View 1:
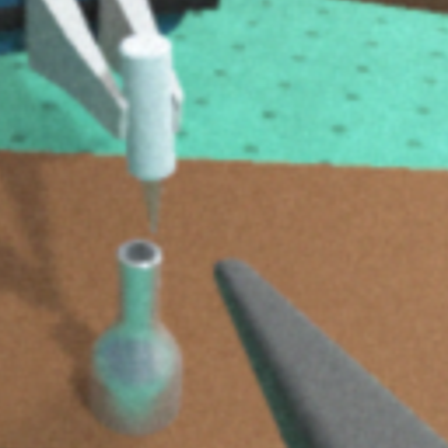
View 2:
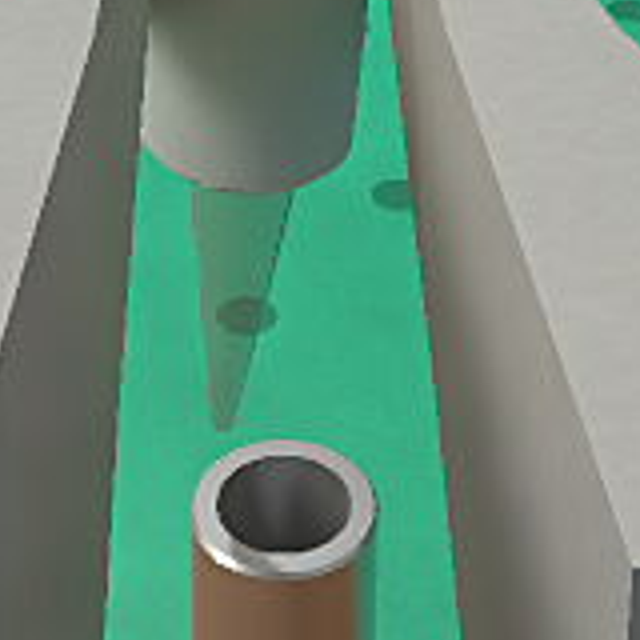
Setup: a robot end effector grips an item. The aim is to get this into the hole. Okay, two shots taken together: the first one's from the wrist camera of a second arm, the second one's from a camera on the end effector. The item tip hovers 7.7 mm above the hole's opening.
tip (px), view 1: (154, 233)
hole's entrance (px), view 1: (139, 252)
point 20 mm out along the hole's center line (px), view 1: (141, 205)
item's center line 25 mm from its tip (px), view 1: (151, 173)
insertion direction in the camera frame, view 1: [0.01, 0.87, 0.50]
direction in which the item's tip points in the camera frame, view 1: [0.08, 0.87, 0.49]
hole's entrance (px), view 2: (284, 503)
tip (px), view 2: (222, 423)
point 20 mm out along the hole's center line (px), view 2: (284, 299)
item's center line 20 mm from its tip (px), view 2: (239, 214)
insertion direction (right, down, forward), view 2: [0.00, 0.92, 0.40]
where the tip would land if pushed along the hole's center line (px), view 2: (223, 499)
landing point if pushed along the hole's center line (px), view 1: (153, 251)

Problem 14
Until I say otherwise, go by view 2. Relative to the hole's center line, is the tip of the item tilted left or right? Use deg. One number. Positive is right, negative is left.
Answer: -4

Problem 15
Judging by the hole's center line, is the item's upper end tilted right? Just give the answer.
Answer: yes

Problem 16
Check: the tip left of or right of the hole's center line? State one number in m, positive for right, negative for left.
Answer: -0.0049

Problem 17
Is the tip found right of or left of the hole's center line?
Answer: left

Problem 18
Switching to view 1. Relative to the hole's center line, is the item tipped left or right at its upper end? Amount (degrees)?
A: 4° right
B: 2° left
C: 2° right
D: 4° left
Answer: D

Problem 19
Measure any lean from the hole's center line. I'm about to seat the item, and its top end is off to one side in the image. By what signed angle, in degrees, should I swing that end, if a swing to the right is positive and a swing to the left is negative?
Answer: 4°
